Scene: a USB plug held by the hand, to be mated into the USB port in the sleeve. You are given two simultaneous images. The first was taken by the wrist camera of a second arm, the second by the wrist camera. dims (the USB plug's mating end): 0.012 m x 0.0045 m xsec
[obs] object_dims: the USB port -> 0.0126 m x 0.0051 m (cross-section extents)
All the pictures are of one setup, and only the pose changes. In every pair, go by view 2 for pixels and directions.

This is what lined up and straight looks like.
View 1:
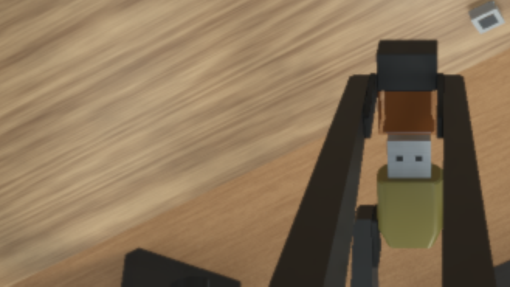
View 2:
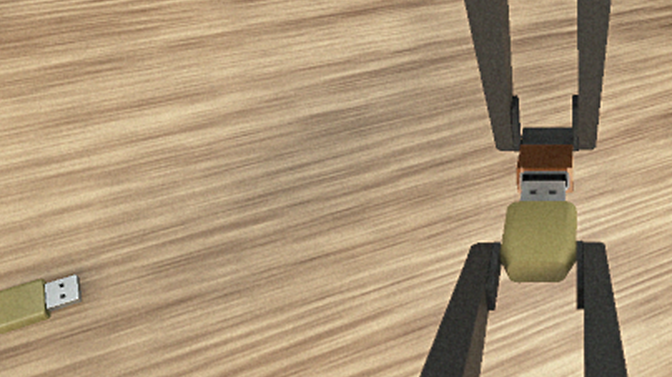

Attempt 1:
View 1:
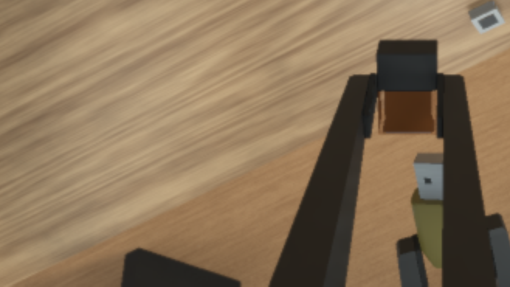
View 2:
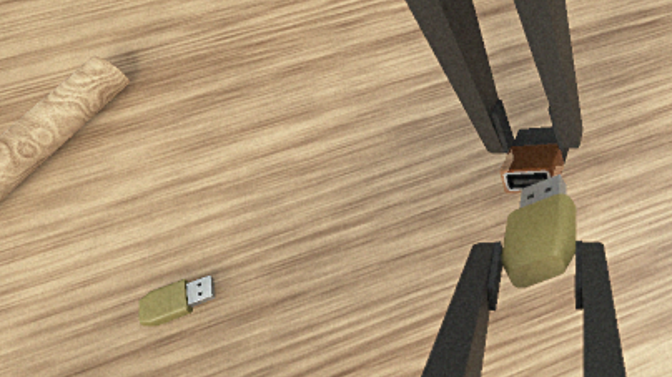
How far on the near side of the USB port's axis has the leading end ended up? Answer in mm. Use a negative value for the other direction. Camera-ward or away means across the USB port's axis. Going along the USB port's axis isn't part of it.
+6
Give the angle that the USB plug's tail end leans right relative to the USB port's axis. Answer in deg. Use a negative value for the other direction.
+8
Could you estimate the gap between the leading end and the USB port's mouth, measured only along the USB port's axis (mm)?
8

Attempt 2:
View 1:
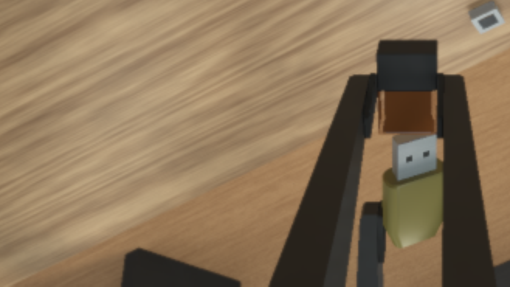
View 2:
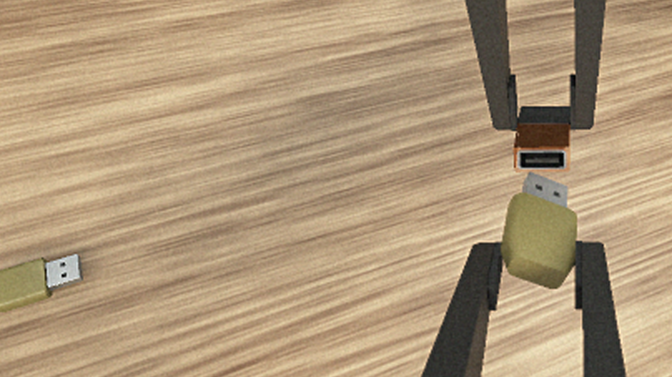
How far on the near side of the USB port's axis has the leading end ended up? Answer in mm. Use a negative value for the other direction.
-4
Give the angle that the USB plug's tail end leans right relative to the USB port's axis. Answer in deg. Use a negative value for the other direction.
-1
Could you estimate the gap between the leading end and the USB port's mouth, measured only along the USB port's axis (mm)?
6

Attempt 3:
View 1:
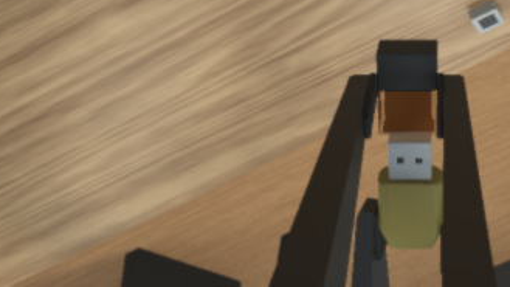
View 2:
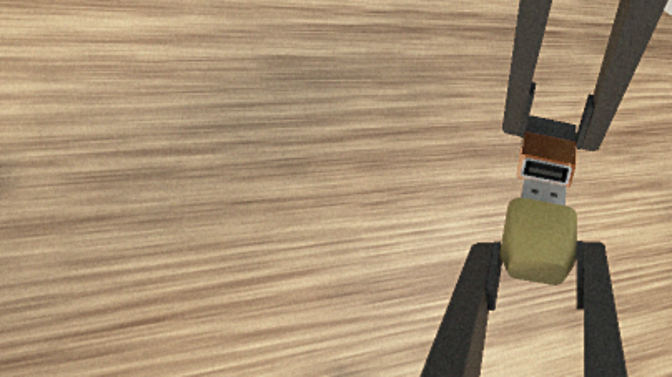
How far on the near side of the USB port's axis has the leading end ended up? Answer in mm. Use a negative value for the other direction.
-2
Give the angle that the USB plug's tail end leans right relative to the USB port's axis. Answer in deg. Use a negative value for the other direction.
0
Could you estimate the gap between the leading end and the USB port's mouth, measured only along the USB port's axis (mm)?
5

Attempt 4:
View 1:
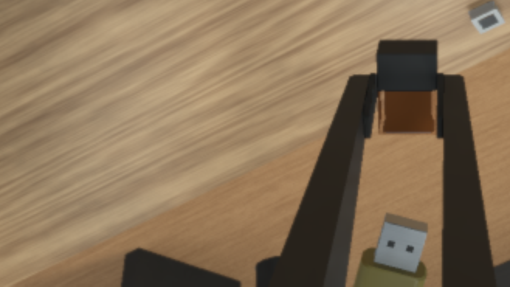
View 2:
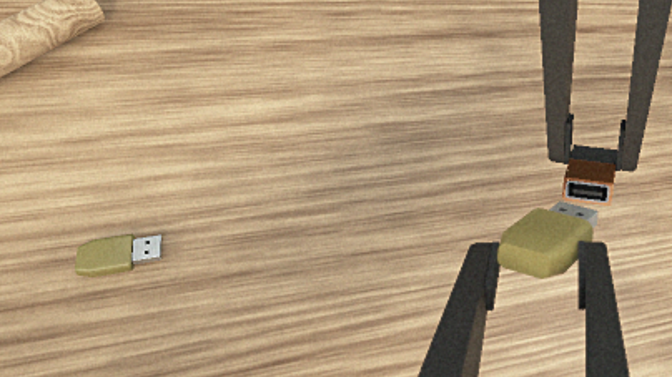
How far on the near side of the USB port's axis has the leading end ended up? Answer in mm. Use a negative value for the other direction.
+7
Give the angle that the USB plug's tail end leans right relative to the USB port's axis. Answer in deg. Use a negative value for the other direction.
-17
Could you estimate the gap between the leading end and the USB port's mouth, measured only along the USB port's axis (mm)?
25
